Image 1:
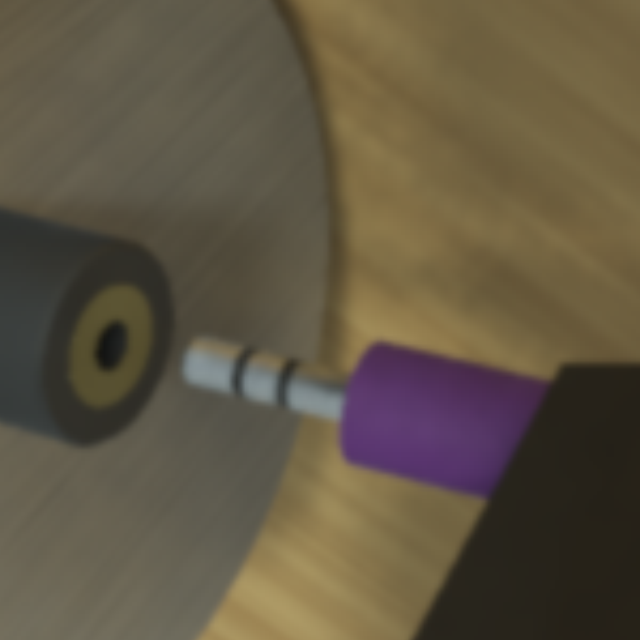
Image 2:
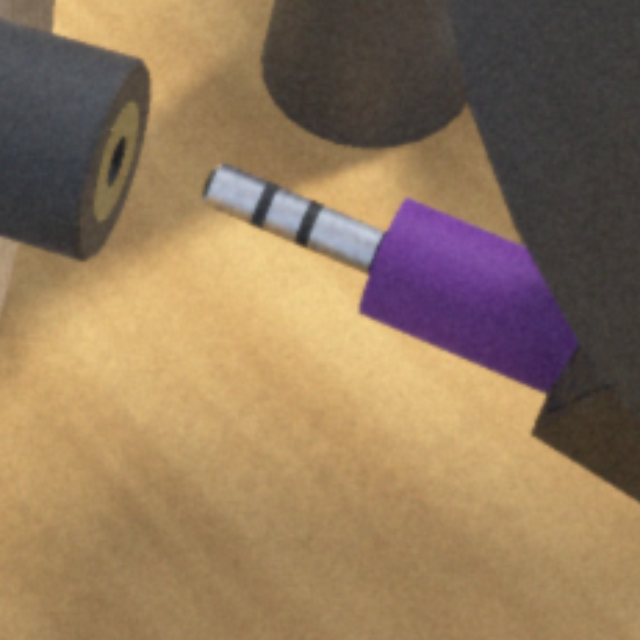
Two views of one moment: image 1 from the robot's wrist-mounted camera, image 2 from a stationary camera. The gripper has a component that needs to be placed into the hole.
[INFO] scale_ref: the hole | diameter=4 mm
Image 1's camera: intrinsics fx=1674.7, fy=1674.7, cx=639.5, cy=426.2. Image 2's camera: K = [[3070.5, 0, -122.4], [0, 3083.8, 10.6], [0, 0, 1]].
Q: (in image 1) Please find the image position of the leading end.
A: [190, 358]
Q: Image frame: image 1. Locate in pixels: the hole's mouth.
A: [111, 346]
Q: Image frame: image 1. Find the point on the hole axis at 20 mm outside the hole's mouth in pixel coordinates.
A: [344, 412]
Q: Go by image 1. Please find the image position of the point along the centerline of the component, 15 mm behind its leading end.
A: [380, 405]
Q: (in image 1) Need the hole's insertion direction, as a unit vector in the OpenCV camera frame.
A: [-0.92, -0.25, 0.31]
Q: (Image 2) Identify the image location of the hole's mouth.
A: [116, 161]
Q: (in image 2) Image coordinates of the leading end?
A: [208, 181]
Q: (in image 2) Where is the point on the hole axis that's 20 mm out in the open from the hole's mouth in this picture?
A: [372, 237]
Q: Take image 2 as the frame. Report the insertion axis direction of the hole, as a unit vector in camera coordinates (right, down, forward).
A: [-0.91, -0.26, 0.31]
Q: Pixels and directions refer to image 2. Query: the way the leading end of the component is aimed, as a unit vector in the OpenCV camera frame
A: [-0.89, -0.37, 0.27]
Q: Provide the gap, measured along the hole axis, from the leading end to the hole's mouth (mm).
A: 7
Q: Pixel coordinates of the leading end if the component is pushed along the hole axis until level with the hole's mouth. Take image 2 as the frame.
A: [120, 155]
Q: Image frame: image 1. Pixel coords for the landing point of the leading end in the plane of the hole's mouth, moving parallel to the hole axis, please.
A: [110, 335]
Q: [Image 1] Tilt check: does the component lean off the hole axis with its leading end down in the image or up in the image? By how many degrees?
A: 2° down
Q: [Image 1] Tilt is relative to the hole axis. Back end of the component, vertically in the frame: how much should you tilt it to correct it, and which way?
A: 2°, down
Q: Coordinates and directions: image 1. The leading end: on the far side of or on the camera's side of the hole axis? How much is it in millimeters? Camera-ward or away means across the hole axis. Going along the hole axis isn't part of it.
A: 0 mm
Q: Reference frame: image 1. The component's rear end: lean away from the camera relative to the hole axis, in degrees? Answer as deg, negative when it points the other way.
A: 7
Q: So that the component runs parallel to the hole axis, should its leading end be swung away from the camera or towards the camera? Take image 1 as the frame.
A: Away
